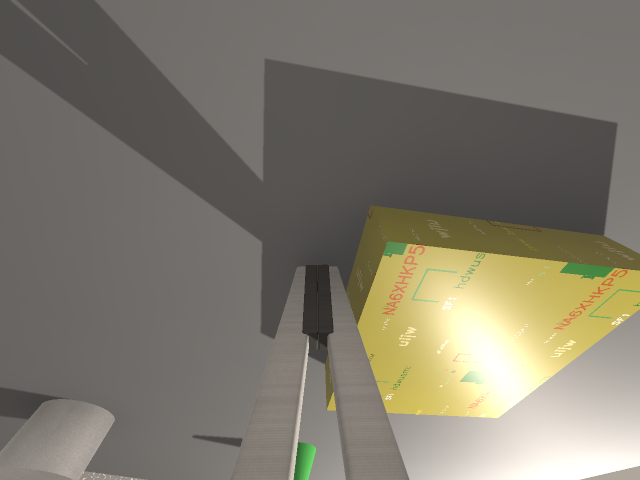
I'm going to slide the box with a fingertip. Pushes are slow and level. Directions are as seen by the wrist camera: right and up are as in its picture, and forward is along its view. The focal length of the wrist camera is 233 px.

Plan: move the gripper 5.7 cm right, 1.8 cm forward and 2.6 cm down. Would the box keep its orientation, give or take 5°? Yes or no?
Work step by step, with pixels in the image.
The push goes from (317, 273) to (411, 311).
In the image, it goes mostly right.
The center of mass is at (447, 334). Projected to the push's height, it's at (441, 322).
The push's line passes through the center of mass.
Pushing right, through the center of mass, slides it with almost no turn.
Answer: Yes
